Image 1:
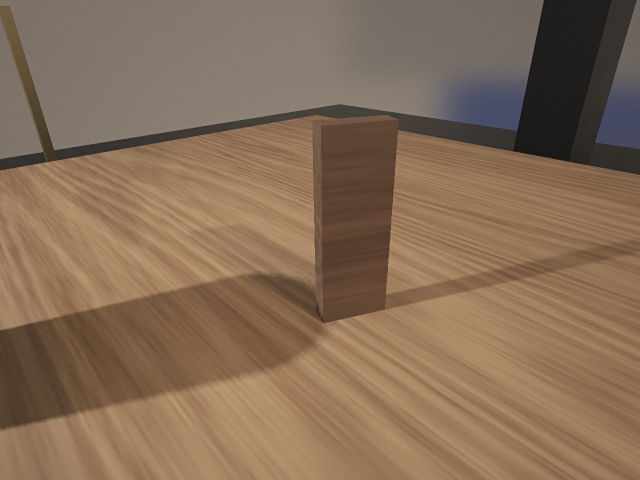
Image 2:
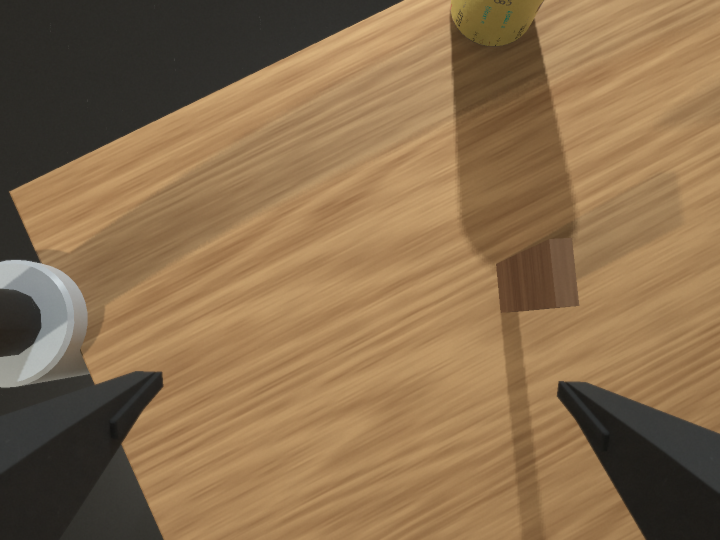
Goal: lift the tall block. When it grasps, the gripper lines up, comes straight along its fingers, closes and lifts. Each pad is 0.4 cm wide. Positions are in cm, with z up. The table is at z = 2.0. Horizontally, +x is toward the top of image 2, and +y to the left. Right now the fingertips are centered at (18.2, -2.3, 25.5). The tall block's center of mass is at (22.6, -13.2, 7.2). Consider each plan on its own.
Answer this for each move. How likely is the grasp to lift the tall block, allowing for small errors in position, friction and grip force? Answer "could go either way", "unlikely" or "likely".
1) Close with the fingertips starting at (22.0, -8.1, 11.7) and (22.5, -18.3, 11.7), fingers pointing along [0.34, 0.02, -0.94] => likely
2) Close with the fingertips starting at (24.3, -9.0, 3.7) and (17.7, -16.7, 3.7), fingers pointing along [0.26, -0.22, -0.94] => unlikely
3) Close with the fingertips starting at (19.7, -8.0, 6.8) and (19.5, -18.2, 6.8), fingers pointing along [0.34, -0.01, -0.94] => unlikely
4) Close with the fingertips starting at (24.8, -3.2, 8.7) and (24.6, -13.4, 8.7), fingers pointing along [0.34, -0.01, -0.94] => unlikely
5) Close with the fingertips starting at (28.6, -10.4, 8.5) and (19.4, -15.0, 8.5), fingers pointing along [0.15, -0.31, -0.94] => likely
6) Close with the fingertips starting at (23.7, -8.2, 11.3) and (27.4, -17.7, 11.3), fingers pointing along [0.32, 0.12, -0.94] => unlikely
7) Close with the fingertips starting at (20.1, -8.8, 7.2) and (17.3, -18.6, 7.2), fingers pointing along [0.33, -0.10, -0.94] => unlikely
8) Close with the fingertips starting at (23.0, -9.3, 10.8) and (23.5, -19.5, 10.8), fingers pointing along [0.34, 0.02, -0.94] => likely
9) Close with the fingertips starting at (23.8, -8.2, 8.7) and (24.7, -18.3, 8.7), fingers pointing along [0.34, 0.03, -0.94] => likely
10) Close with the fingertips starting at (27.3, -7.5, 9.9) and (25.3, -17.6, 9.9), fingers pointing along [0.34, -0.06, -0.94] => unlikely
